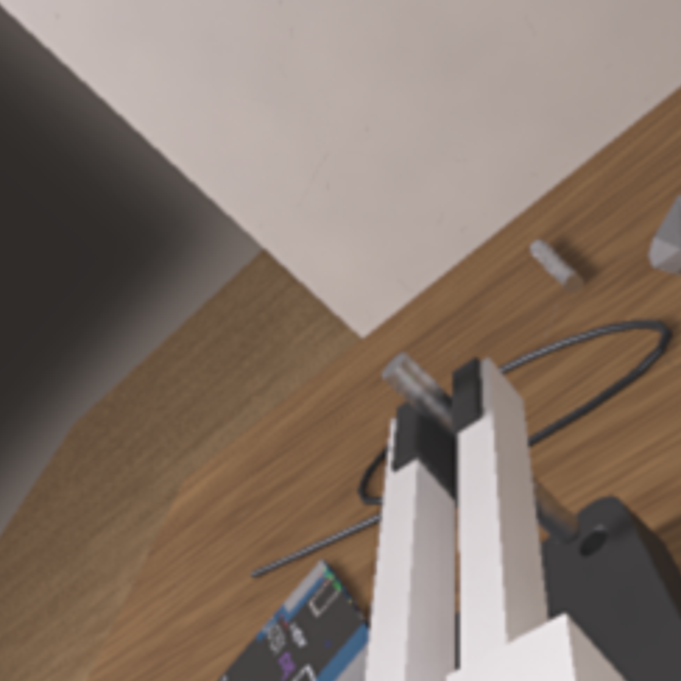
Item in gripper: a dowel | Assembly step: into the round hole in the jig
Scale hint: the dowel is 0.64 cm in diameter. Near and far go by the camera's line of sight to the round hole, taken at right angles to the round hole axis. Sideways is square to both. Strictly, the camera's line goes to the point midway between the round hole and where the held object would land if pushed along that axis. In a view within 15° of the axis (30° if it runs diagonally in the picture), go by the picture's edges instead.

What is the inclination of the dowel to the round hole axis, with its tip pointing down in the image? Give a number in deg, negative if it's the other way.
+0.9
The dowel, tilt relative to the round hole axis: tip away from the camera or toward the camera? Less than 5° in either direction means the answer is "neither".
neither
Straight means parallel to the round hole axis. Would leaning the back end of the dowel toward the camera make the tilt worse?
No
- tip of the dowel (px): [574, 537]
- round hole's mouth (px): [593, 541]
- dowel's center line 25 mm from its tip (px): [493, 459]
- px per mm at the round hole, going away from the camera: 2.6
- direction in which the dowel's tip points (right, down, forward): [0.69, 0.64, 0.33]
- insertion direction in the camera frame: [0.69, 0.62, 0.37]
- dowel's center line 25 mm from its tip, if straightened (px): [493, 463]
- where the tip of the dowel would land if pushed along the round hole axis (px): [588, 550]
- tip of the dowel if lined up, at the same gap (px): [579, 529]
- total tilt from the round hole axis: 2.8°
